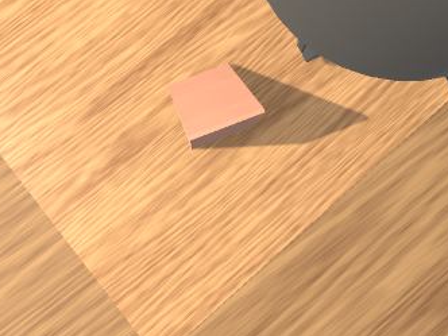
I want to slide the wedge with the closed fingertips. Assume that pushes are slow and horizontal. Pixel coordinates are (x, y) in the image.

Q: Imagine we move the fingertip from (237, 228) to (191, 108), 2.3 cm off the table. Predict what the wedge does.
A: It slides, and turns clockwise by about 45° (seen from above).
